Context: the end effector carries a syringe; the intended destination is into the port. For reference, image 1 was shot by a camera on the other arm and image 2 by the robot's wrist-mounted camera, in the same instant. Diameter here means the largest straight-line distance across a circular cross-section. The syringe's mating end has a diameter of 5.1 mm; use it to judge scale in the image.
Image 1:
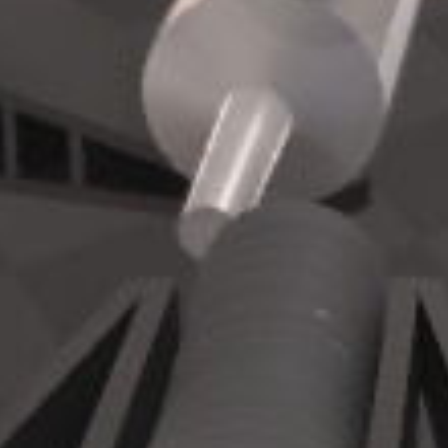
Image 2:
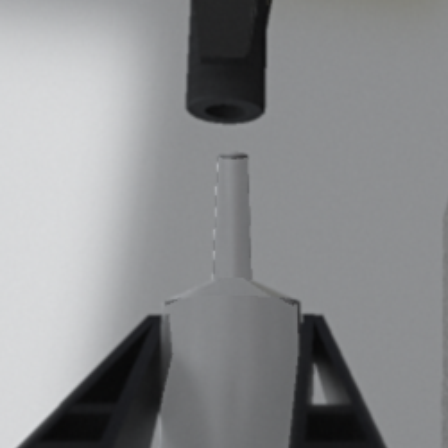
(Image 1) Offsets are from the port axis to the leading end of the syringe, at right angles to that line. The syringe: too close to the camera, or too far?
Too far

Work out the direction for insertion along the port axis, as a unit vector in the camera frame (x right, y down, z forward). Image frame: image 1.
[0.00, 0.38, -0.92]

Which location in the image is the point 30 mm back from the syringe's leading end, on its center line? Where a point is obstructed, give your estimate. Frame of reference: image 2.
[231, 382]

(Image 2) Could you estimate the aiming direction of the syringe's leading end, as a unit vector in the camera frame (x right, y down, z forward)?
[-0.02, -0.98, 0.22]

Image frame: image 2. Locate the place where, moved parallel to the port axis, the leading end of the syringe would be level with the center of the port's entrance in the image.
[234, 95]

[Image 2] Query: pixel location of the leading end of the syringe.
[232, 155]

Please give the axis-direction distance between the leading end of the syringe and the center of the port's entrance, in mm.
8.7 mm

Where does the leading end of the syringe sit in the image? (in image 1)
[209, 233]

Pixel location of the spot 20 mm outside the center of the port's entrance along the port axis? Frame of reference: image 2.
[220, 248]

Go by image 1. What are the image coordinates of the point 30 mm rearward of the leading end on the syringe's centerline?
[286, 43]

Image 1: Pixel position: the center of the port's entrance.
[294, 279]

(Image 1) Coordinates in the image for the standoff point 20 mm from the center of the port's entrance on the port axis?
[324, 127]

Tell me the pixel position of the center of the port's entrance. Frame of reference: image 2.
[225, 111]

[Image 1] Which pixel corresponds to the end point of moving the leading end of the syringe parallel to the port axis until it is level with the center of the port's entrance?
[189, 305]

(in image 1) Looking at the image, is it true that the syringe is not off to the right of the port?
Yes

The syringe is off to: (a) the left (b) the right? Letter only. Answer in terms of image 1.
a

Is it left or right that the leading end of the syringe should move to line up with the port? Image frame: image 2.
left
